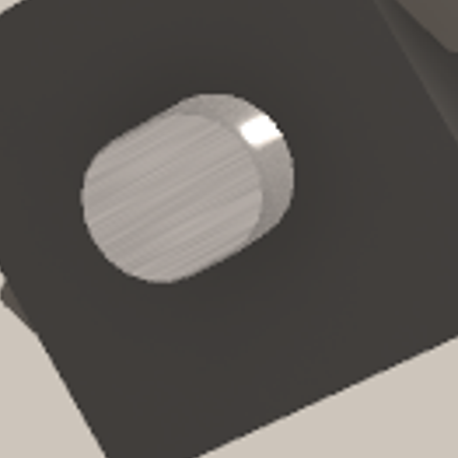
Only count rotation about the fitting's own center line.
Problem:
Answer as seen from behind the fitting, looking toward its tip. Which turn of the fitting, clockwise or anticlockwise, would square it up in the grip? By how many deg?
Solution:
10° clockwise
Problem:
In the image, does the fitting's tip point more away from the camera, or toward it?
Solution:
Toward
